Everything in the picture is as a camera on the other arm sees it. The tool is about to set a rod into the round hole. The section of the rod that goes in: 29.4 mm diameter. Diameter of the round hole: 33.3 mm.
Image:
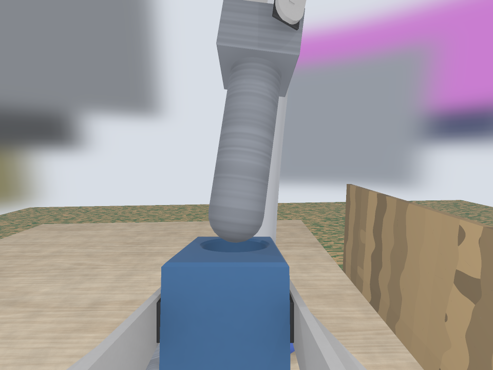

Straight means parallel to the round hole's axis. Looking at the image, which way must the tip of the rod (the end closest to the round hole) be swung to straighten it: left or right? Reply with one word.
right

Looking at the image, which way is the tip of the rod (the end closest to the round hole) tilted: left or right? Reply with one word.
left

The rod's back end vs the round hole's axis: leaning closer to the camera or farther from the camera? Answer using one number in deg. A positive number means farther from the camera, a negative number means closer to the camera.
3.4

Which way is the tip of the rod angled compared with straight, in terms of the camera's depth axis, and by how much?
Toward the camera, 3.4°

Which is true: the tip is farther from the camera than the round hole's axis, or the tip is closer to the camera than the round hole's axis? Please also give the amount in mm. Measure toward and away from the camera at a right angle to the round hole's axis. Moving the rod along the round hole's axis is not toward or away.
Can't tell exactly from this view: probably between 7.0 mm closer and 4.0 mm farther. A closer look or another angle would help.

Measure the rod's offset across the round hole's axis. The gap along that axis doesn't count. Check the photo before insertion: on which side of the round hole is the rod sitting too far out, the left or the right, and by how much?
The left, 1.3 mm

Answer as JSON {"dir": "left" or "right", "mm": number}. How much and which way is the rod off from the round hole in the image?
{"dir": "left", "mm": 1.3}

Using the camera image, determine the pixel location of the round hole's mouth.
(234, 243)

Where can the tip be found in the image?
(232, 241)

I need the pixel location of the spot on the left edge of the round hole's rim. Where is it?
(202, 244)

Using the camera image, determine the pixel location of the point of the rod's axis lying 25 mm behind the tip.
(239, 194)

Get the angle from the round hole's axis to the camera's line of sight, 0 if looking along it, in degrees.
78.6

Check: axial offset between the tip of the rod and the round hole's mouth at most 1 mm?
Yes

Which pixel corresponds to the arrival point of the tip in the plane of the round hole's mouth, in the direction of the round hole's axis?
(232, 243)

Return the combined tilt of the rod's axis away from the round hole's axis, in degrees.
8.7
